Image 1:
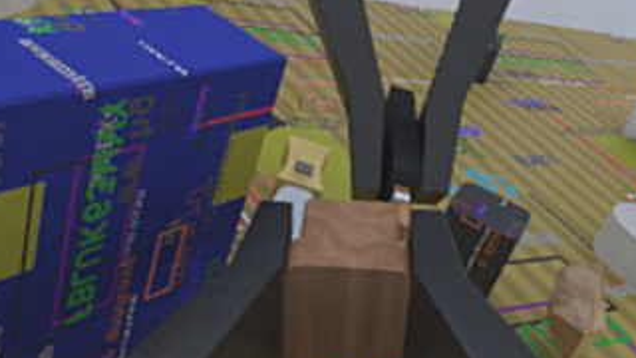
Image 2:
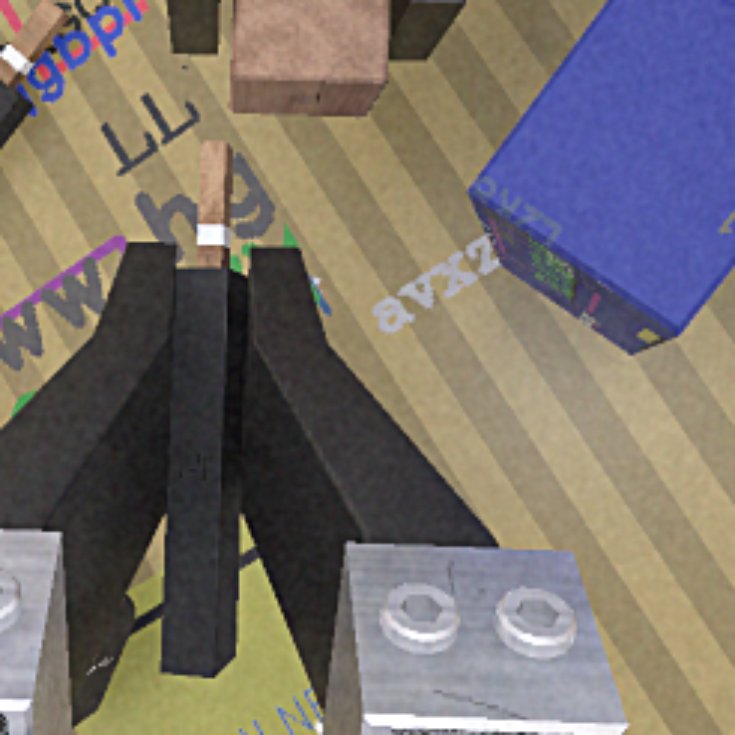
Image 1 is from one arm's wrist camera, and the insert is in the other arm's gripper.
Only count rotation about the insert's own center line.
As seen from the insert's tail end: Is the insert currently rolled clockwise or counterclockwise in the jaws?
counterclockwise
